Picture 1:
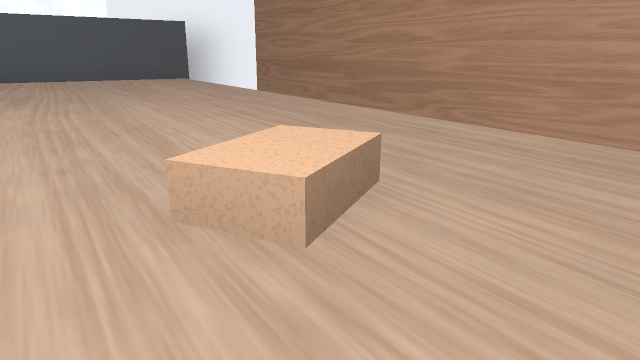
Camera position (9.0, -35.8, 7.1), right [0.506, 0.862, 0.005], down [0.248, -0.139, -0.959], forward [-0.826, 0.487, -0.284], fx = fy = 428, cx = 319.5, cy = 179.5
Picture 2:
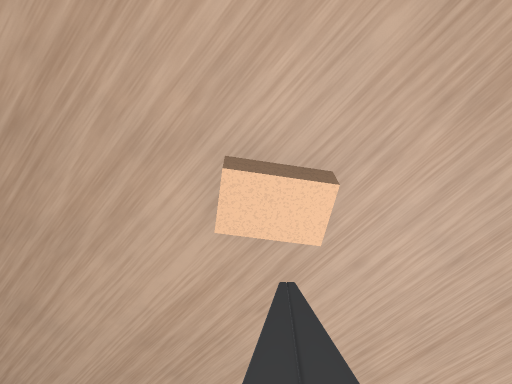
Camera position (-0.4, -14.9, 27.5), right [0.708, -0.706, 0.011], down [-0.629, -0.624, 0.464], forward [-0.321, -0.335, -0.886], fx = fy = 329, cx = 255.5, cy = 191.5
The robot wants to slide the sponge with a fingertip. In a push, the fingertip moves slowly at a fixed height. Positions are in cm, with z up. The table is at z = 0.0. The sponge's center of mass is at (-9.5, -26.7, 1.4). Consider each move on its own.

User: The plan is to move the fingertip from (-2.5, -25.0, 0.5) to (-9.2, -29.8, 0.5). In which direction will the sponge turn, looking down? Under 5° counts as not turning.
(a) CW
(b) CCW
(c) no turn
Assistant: a

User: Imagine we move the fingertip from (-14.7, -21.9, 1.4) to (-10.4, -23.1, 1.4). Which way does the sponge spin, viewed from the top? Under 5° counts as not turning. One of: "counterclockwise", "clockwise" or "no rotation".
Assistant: clockwise
